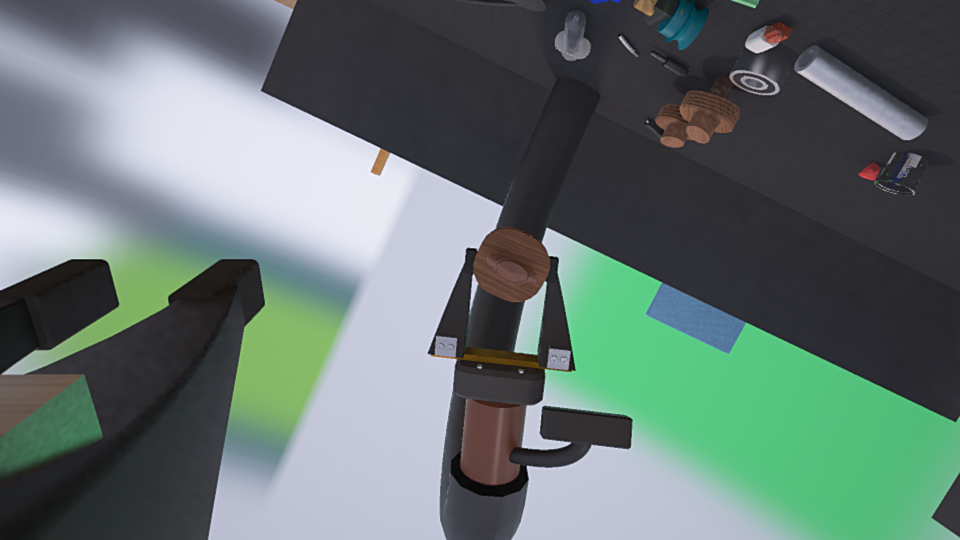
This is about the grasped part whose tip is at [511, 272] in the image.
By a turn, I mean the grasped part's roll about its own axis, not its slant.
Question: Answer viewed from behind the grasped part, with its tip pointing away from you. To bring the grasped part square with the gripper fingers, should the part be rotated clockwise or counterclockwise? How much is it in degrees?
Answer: Clockwise, 19°
